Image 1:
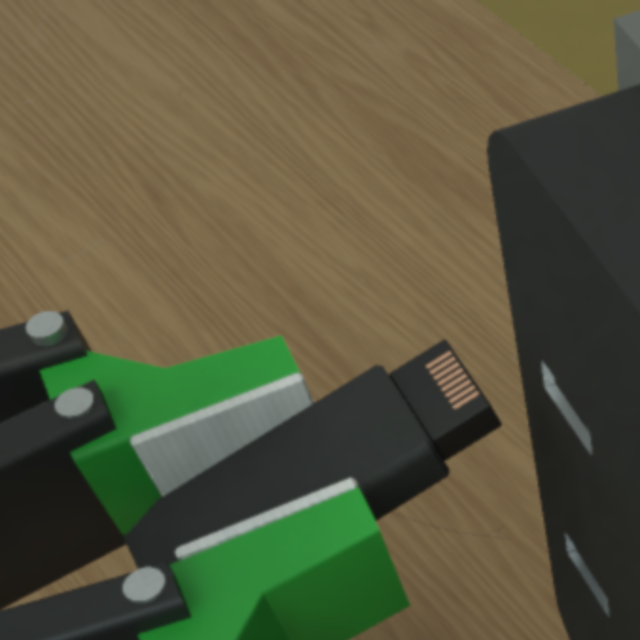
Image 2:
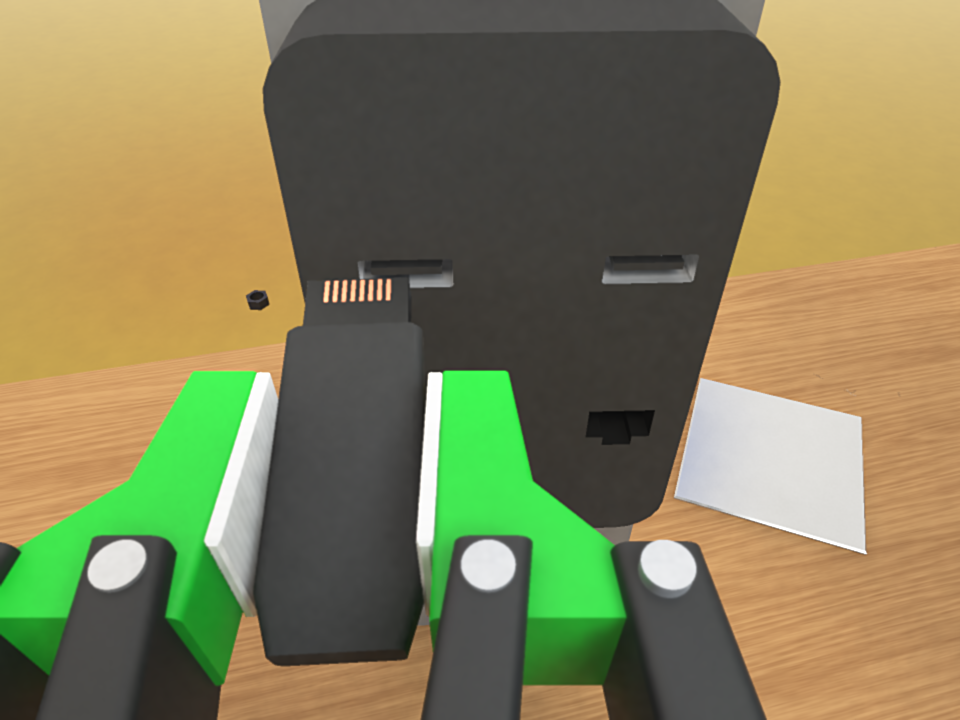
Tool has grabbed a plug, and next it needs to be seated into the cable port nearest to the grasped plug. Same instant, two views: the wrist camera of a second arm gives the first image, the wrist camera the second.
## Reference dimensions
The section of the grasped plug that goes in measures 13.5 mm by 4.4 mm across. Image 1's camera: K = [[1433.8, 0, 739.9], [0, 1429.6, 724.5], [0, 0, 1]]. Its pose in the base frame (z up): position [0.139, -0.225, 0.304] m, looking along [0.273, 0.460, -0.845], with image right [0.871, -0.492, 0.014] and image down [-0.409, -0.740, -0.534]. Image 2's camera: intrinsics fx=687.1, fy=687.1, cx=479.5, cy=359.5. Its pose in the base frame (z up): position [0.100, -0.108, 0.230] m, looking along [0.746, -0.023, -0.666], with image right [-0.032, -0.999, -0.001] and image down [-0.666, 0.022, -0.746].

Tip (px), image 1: (474, 381)
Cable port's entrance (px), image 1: (566, 407)
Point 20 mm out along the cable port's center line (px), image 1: (421, 463)
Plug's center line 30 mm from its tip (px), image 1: (269, 508)
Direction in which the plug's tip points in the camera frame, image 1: [0.84, -0.54, 0.06]
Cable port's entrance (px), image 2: (406, 273)
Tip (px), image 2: (360, 288)
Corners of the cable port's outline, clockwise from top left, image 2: (357, 260), (452, 259), (453, 286), (361, 288)
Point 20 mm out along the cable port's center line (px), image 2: (398, 362)
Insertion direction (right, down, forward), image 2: [-0.03, -0.67, 0.75]
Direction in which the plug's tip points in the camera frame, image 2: [-0.05, -0.83, 0.55]
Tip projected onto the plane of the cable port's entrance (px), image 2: (367, 248)
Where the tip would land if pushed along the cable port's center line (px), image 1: (544, 355)

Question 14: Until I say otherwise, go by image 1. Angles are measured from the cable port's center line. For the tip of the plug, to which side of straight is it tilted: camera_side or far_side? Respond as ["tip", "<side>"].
["tip", "camera_side"]

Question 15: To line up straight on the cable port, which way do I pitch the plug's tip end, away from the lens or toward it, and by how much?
Away from the lens, 10°

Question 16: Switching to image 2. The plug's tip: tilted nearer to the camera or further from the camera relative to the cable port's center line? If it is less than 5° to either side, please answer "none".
Nearer

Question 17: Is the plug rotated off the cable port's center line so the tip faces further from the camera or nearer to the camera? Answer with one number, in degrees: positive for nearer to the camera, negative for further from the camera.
14
